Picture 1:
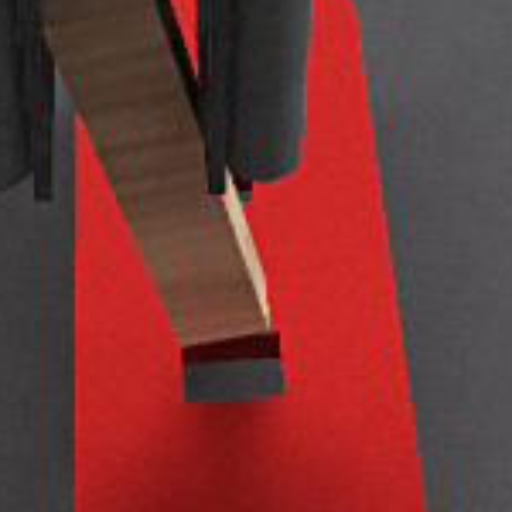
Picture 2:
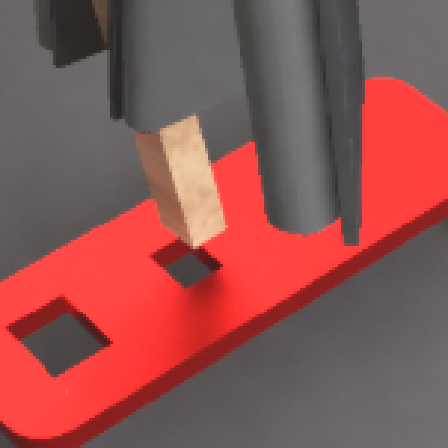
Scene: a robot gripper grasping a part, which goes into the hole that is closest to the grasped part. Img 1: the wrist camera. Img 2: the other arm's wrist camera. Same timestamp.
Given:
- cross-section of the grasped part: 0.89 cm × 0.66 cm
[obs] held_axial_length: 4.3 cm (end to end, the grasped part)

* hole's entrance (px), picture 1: x=231, y=366
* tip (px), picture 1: x=222, y=311
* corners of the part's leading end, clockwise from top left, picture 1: x=177, y=293, x=264, y=276, x=269, y=330, x=180, y=347
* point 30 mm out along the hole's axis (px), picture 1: x=212, y=161
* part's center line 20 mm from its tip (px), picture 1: x=172, y=181
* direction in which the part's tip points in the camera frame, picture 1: [0.25, 0.54, 0.81]
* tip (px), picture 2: x=194, y=227
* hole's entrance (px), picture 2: x=185, y=260
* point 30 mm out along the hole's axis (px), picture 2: x=161, y=118
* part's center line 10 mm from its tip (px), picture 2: x=179, y=176
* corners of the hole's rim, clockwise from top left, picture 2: x=147, y=255, x=186, y=233, x=224, y=266, x=184, y=289
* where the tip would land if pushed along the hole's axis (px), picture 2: x=198, y=251
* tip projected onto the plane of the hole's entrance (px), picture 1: x=225, y=344
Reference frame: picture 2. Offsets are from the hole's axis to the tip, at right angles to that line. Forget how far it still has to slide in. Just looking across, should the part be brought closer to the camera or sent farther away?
closer
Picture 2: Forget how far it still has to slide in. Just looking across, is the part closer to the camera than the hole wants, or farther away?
farther away
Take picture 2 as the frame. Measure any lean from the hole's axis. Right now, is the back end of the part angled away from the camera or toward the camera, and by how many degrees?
Away from the camera, 8 degrees
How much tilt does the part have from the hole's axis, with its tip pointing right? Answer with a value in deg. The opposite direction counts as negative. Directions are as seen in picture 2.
+6
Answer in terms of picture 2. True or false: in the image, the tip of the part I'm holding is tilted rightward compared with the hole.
True
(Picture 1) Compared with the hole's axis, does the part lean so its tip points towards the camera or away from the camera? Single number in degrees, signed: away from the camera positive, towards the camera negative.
+1
